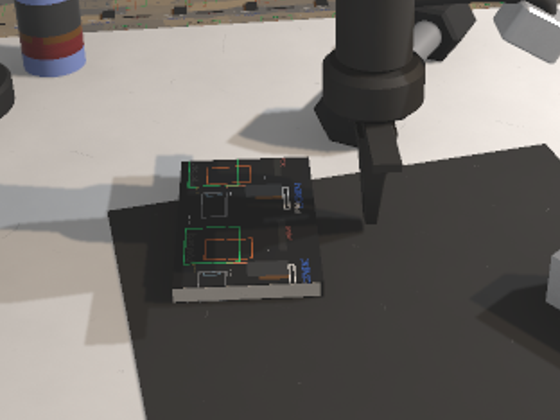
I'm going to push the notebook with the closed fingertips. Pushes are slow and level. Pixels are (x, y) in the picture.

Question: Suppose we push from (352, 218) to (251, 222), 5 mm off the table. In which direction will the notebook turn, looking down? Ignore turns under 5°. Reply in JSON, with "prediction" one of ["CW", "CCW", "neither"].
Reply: {"prediction": "neither"}
